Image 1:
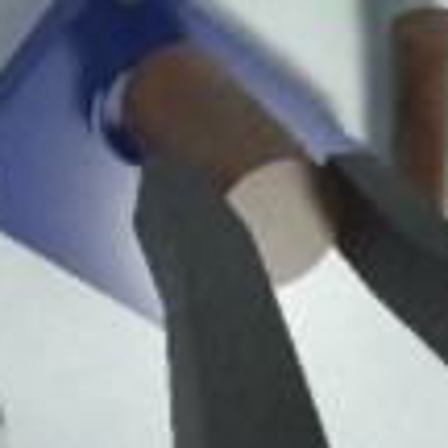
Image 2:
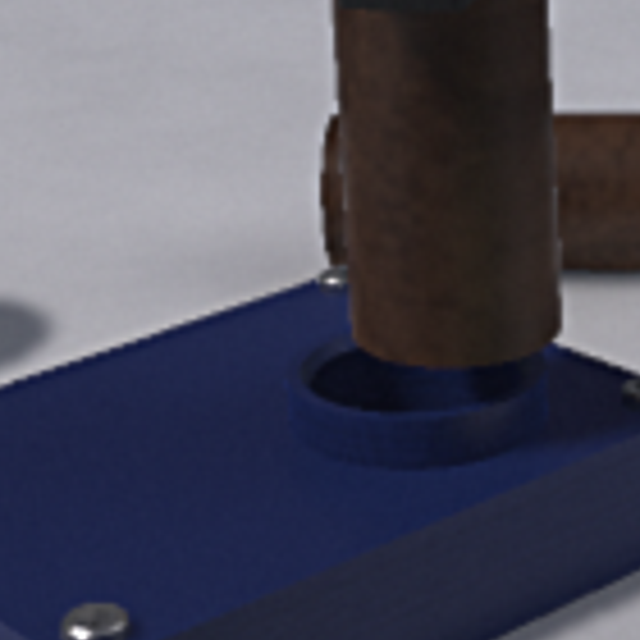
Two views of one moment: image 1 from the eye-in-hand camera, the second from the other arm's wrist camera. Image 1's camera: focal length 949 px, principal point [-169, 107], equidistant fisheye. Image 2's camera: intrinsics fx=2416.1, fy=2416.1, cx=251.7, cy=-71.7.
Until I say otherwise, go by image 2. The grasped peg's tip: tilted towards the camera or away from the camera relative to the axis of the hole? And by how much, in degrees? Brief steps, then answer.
If it were straight, the grasped peg would be seen about 69° from end-on
It's seen about 69° from end-on
Its rear end leans 69 - 69 = 0°
So: 0°
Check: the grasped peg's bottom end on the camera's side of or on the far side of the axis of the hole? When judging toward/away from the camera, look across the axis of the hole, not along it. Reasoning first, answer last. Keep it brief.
Image 2: tip at [456, 326], hole at [415, 366]
Image 1: tip at [175, 98], hole at [159, 112]
Let g be the gap along the axis, d the offset away from image 2's camera, and s the offset to the right in image 2
s ≈ 5.2 mm
In image 2 it looks 4.3 mm out along the axis: 0.93 g + 0.38 d = 4.3
In image 1 it looks 4.5 mm across the axis (right is positive): -0.9 d + 0.44 s = 4.5
Solving: g = 5.6 mm, d = -2.5 mm
So: Camera's side
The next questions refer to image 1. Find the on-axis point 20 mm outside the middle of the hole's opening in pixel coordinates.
[189, 152]
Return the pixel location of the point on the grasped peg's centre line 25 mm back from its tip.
[216, 150]
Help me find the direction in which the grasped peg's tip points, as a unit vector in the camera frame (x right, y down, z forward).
[0.00, -0.39, 0.92]
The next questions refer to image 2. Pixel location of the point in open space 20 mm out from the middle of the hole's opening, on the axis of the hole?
[406, 206]
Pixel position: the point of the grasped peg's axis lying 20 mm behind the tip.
[448, 164]
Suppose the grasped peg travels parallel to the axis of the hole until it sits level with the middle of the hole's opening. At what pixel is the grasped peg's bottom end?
[459, 372]
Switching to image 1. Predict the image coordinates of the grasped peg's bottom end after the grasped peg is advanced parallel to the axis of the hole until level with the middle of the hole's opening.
[166, 88]
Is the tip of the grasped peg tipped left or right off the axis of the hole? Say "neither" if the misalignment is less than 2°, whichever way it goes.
neither
